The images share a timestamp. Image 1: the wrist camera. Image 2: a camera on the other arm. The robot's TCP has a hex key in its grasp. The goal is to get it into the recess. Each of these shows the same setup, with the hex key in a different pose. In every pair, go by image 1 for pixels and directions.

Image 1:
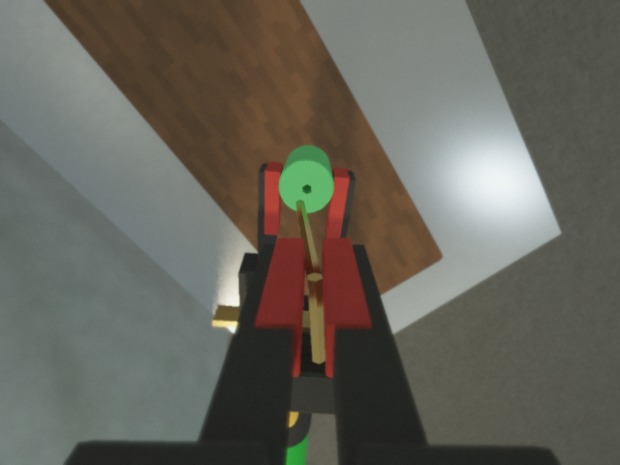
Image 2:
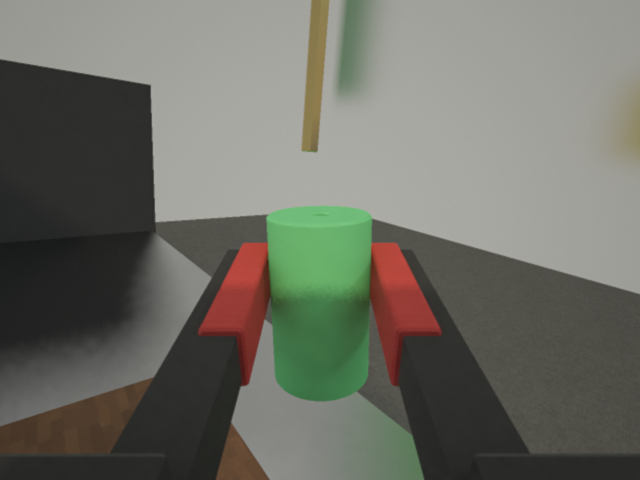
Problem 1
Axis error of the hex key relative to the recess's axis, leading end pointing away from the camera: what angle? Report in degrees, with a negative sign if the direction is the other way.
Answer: 1
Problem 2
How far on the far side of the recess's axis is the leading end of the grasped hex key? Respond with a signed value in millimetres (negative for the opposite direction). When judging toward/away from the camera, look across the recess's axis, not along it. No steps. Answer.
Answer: 2.9
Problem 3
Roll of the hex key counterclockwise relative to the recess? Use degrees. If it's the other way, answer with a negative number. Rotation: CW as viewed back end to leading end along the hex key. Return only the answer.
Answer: 3
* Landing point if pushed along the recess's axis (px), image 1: [301, 194]

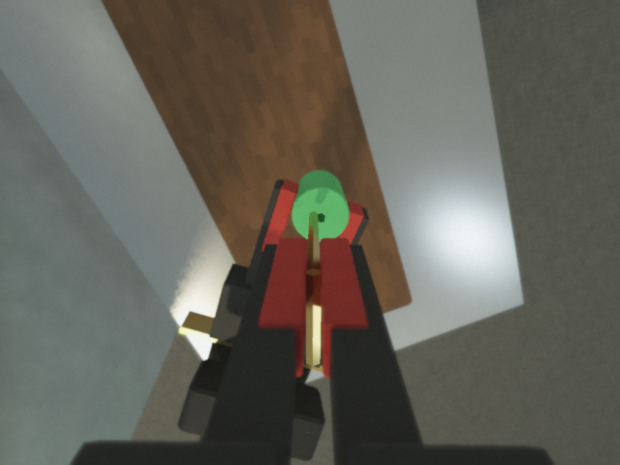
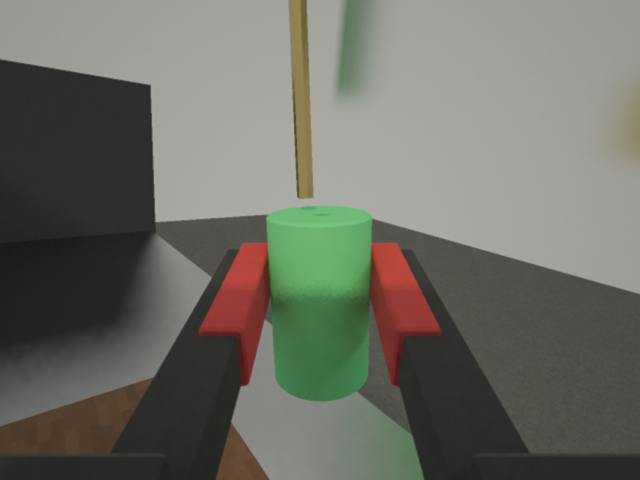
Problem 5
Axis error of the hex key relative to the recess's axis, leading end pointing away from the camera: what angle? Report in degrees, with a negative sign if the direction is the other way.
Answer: 3
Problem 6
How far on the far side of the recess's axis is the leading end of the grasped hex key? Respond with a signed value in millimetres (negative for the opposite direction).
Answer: -2.6
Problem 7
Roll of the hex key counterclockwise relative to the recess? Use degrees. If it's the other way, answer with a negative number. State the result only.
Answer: 14
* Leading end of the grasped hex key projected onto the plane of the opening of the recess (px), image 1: [313, 213]

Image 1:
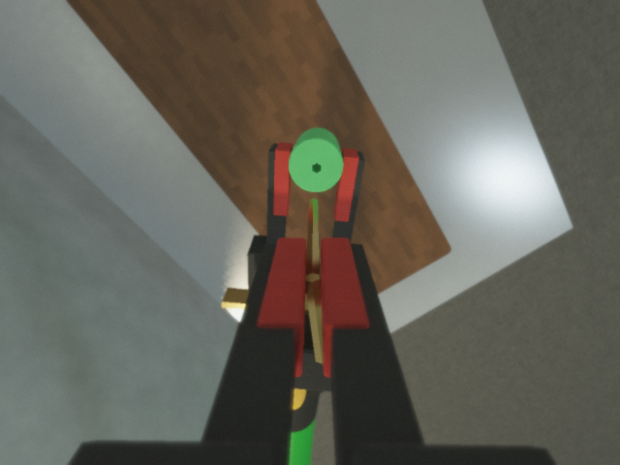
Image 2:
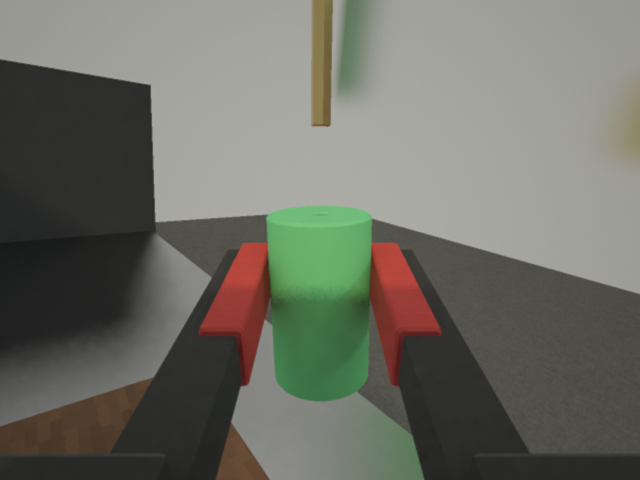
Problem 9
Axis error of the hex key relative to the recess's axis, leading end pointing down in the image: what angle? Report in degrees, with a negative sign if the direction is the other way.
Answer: 0
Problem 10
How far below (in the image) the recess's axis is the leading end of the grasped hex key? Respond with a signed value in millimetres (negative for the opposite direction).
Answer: 11.5
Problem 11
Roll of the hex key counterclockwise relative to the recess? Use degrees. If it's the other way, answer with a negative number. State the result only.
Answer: 6
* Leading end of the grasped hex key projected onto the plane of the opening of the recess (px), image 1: [314, 190]

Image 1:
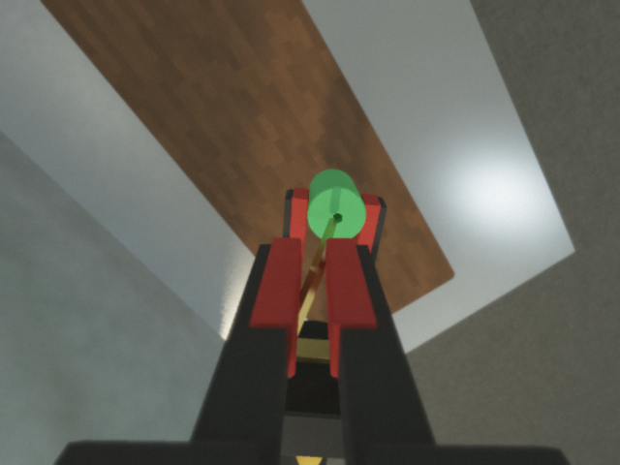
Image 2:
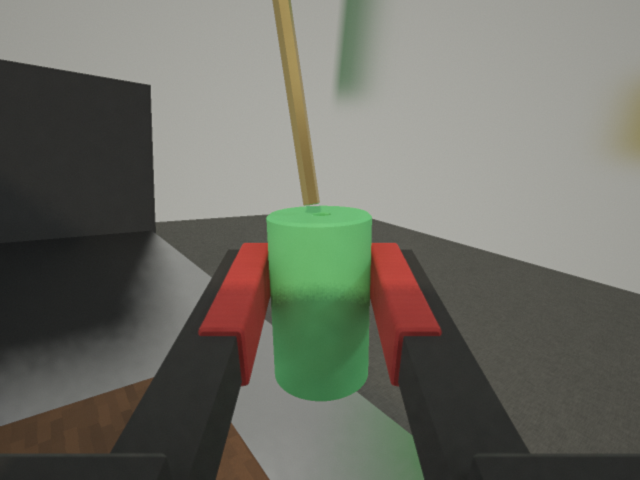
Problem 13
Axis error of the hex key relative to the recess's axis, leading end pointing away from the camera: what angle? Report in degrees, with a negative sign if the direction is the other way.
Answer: 8
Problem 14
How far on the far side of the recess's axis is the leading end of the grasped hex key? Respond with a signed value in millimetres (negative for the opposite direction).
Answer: 0.4
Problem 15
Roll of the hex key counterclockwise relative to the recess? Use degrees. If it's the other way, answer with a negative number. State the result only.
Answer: -20
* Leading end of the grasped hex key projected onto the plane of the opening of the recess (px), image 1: [332, 219]

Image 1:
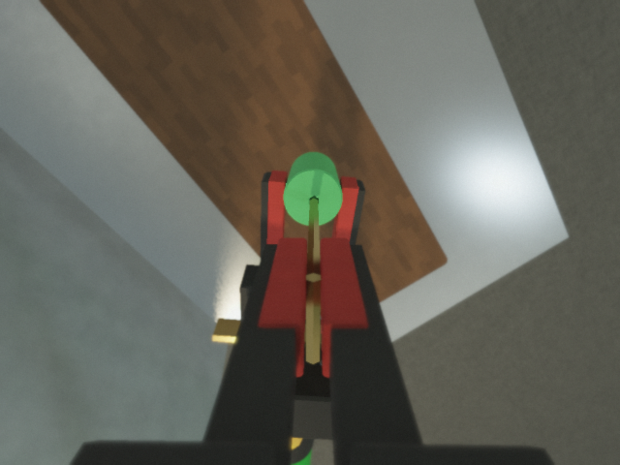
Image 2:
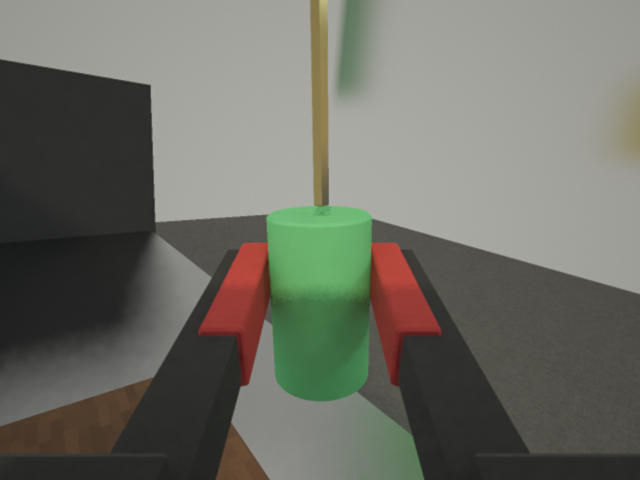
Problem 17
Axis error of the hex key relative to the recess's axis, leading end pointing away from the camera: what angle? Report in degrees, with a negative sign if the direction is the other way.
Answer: 0
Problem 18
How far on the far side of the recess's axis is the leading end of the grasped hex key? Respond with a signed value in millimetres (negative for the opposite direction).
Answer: 0.0
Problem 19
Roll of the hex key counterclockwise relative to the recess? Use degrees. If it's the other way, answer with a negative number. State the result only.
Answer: 0
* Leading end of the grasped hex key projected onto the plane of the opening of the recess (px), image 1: [313, 201]

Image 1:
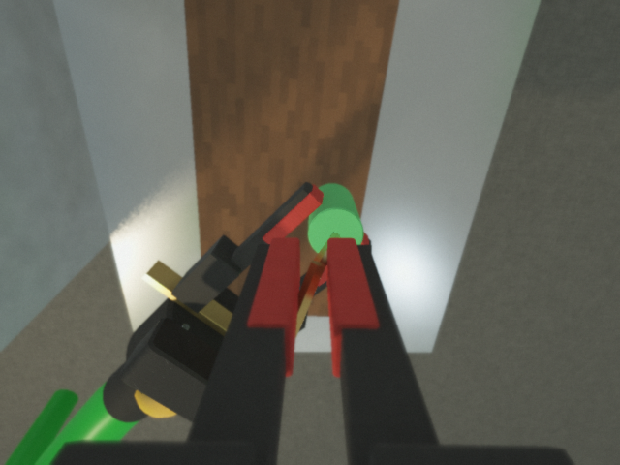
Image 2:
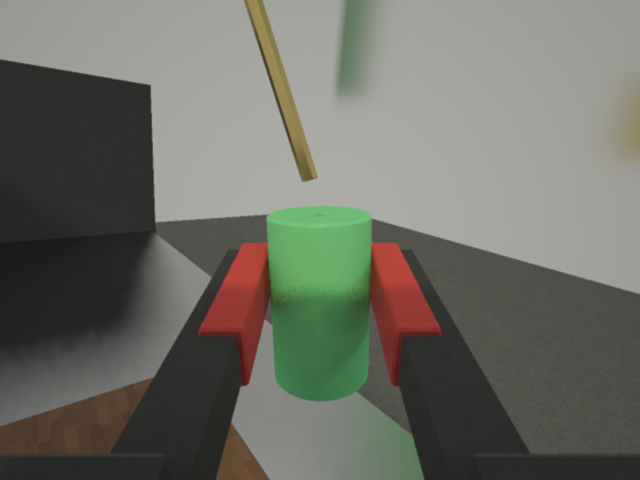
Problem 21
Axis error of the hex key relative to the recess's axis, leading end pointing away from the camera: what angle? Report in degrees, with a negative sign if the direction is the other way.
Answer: 17
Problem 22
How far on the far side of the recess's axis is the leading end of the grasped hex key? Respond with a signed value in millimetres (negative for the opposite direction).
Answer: -3.6
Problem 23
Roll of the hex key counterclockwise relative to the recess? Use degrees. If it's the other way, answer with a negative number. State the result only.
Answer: 19
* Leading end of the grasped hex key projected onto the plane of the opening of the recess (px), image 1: [334, 230]
